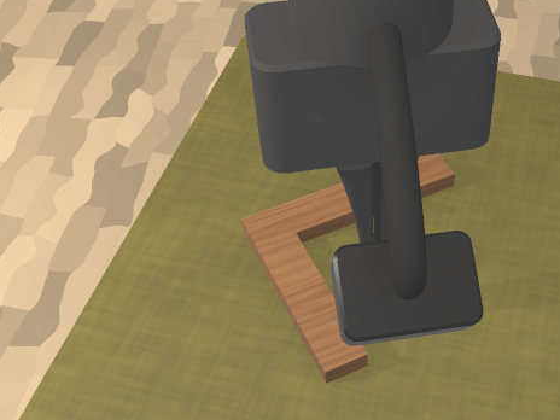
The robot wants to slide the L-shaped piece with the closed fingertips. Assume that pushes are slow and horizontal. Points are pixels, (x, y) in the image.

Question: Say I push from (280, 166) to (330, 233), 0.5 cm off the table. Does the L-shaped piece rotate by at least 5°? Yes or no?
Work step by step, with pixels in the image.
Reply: In the image, it goes mostly down.
The center of mass is at (334, 242).
The push's line passes through the center of mass.
Pushing down, through the center of mass, slides it with almost no turn.
Answer: No
